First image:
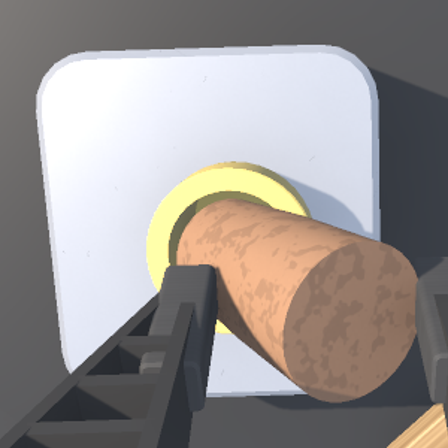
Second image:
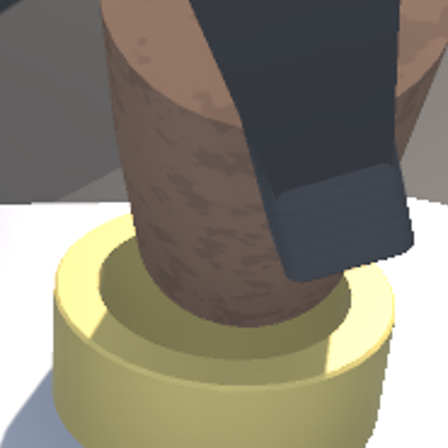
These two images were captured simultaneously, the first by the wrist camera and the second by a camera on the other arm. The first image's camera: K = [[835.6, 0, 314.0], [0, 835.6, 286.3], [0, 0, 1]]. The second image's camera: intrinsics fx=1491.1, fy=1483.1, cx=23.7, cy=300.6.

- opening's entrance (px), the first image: (231, 253)
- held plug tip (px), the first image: (227, 253)
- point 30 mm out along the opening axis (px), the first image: (215, 288)
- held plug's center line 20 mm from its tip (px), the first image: (279, 281)
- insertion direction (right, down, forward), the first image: [-0.01, -0.24, 0.97]
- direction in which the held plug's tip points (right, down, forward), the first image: [-0.55, -0.29, 0.79]
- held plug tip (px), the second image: (244, 227)
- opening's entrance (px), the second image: (223, 285)
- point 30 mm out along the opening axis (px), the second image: (249, 17)
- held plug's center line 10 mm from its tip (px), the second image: (250, 181)
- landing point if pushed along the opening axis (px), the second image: (238, 285)
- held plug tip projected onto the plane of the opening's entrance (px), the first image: (230, 246)

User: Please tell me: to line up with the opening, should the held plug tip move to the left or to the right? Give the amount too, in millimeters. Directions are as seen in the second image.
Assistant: left, 2 mm

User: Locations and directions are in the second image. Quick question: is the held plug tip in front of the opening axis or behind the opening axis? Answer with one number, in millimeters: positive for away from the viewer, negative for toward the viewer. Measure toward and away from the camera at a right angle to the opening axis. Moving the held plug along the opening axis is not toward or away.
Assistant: 0

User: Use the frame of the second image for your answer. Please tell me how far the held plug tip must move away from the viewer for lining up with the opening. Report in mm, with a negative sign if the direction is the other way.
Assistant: 0

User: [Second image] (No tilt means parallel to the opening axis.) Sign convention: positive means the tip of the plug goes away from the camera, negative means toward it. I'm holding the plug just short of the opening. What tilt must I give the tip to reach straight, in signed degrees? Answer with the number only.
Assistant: -33

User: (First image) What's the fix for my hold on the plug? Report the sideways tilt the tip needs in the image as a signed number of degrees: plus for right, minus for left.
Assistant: 33°

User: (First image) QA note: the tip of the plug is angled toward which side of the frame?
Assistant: Left
